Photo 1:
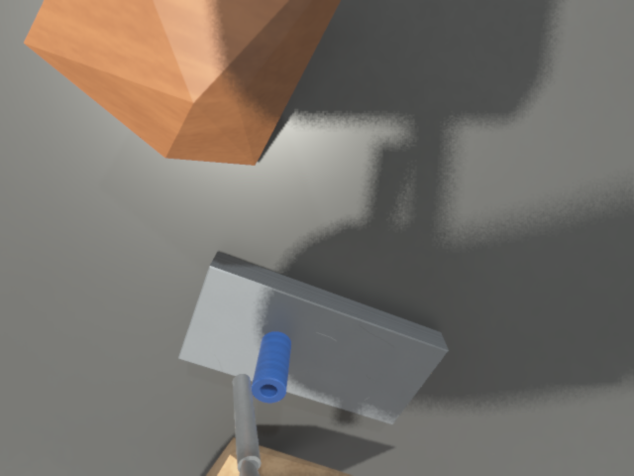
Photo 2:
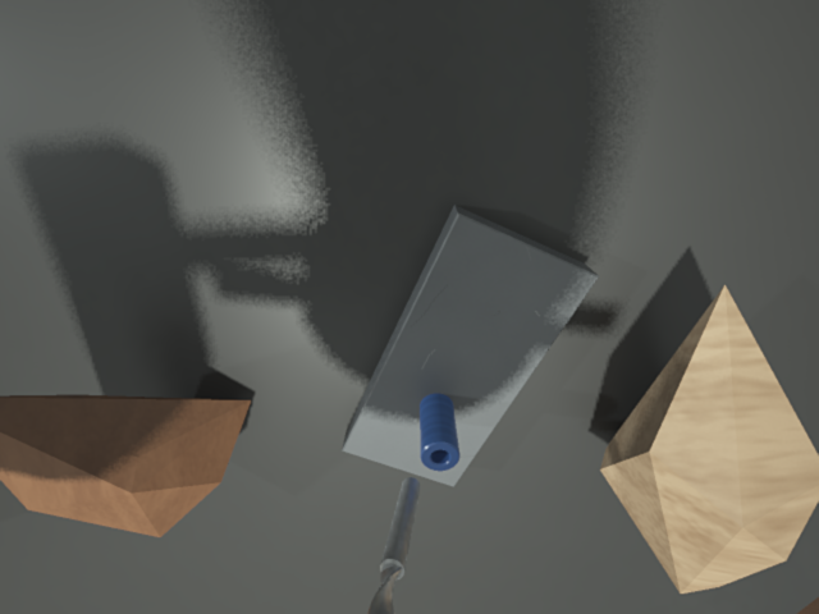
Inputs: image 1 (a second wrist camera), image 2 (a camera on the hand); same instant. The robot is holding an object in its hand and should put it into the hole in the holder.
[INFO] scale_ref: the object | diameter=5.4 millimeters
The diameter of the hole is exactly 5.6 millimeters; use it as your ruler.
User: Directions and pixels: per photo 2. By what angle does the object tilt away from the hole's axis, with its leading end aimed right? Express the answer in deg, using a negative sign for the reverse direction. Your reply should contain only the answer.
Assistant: 7

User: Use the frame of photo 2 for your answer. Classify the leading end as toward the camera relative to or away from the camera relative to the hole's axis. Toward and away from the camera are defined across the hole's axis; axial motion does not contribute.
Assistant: away

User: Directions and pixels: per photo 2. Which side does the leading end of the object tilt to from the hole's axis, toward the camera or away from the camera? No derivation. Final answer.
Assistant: away

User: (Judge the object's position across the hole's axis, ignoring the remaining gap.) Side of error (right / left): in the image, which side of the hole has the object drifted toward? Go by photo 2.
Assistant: Left
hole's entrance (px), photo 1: x=268, y=391
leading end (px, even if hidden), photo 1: x=241, y=380
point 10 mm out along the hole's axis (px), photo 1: x=264, y=418
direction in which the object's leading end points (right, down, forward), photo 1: [-0.25, -0.29, 0.92]
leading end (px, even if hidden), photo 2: x=411, y=484
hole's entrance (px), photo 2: x=440, y=457
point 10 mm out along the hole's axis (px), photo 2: x=442, y=487
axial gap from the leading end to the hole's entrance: 0.003 m
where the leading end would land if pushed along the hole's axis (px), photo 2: x=411, y=475
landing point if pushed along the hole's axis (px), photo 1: x=243, y=372
